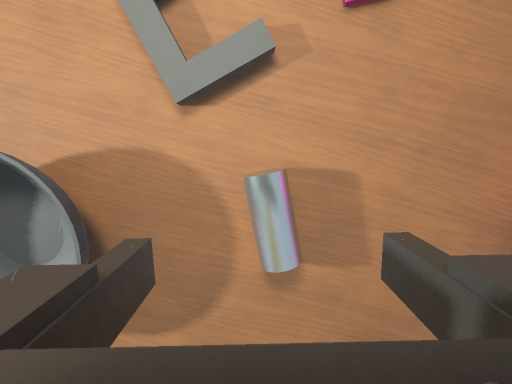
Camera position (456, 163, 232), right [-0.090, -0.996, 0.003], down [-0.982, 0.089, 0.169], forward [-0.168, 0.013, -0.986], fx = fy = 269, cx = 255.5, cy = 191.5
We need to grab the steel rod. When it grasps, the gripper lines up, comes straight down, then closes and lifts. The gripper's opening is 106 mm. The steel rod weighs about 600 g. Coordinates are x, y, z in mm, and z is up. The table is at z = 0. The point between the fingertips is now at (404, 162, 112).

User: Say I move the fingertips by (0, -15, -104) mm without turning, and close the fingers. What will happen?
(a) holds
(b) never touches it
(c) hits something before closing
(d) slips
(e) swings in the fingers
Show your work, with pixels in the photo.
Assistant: Open fingertips: (217, 206) and (341, 203)
Their height above the table: 8 mm
Way in: clear.
The fingers overlap it by 27 mm from their tips.
Width at the pads: 37 mm
Once gripped, the pads press on it head-on.
Weight: about 600 g
Center of mass: (272, 218), 8 mm horizontally from the middle of where it's gripped
The pads can hold that.
Answer: a

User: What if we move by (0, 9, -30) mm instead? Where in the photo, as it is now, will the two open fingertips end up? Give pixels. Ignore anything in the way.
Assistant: (158, 239) and (341, 235)

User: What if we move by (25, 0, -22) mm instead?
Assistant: (162, 199) and (360, 194)
